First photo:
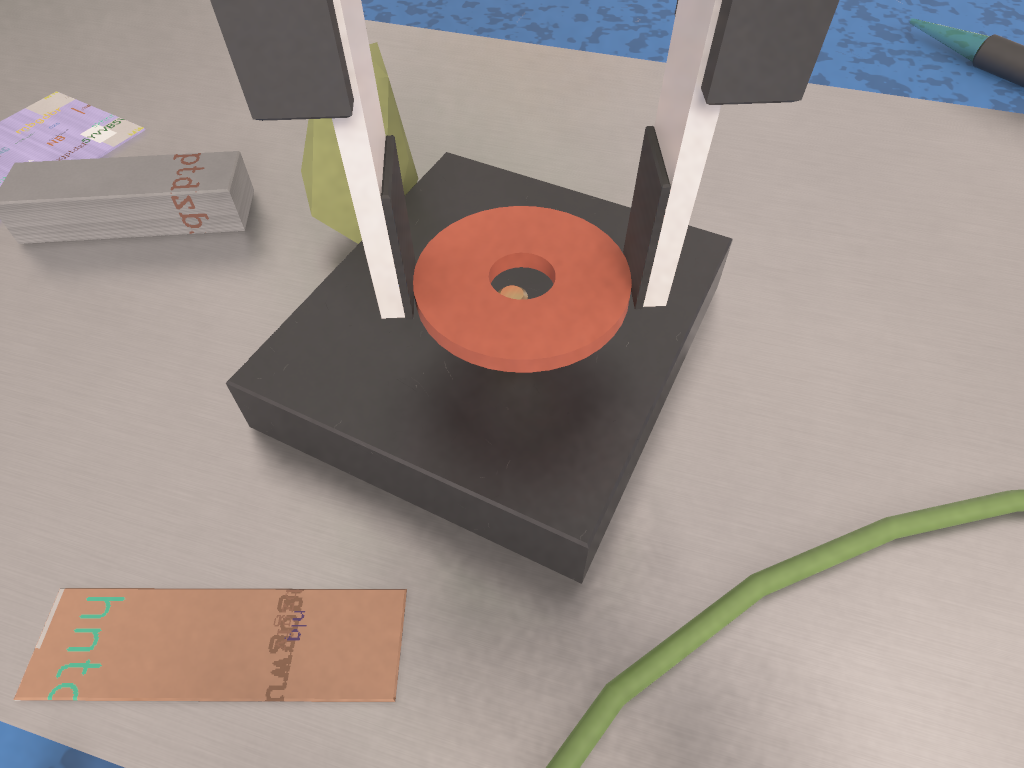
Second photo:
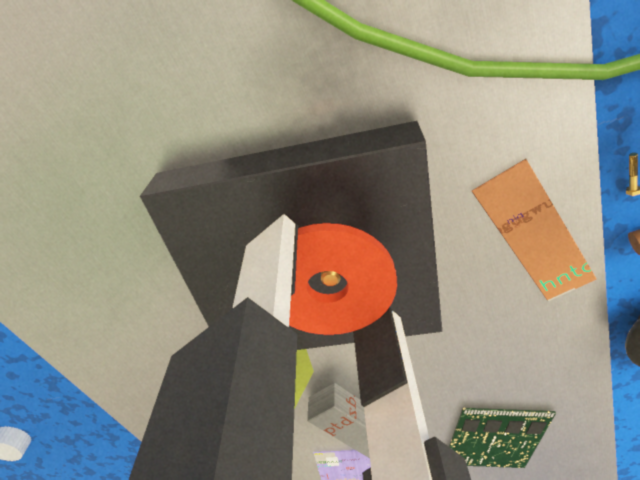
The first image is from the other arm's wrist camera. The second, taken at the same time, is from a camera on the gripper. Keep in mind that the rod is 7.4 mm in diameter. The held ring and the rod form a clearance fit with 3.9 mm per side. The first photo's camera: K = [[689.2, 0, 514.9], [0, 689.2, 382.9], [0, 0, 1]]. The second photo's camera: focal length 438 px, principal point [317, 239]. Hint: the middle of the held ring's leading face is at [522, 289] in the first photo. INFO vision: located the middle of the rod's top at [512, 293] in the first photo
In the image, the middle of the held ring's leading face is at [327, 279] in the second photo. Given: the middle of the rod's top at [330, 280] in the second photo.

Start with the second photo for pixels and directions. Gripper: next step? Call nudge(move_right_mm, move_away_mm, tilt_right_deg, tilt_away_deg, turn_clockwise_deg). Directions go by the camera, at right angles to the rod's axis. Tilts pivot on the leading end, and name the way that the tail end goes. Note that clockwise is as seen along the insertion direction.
nudge(1.1, 2.2, 0, 0, 0)
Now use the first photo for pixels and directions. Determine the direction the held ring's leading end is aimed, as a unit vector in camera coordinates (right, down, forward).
[0.00, 0.61, 0.79]
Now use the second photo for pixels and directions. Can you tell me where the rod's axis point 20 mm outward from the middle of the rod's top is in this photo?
[330, 319]
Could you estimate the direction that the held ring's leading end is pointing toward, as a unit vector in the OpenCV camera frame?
[0.03, -0.58, 0.81]
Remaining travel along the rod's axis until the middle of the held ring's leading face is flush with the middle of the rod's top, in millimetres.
1.8 mm
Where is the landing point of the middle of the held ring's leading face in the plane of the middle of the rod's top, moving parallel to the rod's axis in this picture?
[327, 275]
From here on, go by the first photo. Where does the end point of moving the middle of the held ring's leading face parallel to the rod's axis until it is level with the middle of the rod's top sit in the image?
[522, 295]
